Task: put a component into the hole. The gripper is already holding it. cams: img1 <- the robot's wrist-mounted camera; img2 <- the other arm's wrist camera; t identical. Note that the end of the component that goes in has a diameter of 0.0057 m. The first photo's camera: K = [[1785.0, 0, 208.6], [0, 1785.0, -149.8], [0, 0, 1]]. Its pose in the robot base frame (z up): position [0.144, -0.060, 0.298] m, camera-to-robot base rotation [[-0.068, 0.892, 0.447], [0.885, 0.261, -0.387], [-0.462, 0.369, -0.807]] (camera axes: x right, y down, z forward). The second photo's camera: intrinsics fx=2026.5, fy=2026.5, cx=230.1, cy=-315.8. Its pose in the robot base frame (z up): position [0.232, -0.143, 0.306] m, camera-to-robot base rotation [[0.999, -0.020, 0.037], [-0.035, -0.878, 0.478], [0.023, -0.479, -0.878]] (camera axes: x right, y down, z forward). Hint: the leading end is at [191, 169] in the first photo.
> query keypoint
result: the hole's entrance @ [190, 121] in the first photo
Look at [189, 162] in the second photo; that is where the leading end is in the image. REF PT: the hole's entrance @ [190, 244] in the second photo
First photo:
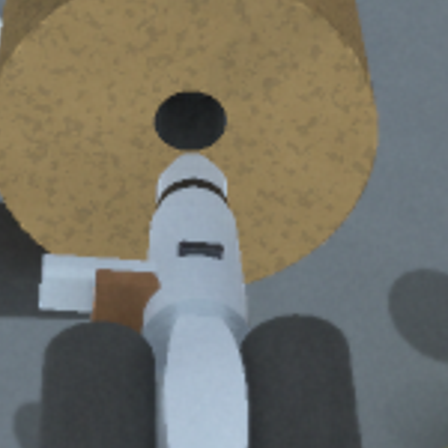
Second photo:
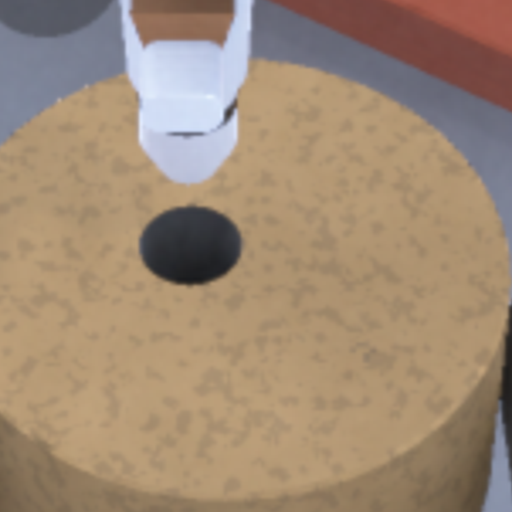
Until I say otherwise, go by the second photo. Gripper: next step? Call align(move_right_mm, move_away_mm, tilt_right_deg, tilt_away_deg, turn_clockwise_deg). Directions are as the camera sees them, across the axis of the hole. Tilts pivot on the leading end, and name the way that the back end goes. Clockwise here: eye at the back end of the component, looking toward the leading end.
align(0.0, 0.0, 0, 0, 0)

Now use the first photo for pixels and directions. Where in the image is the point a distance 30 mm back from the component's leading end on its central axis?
[199, 440]

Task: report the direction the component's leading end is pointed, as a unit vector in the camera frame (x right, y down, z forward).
[-0.03, -0.45, 0.89]

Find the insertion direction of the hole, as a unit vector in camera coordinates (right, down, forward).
[-0.03, -0.45, 0.89]

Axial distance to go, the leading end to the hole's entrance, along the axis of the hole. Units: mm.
6.9 mm

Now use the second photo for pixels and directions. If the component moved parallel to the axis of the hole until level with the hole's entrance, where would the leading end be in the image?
[190, 245]

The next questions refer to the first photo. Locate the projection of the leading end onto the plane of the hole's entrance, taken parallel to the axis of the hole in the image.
[190, 121]
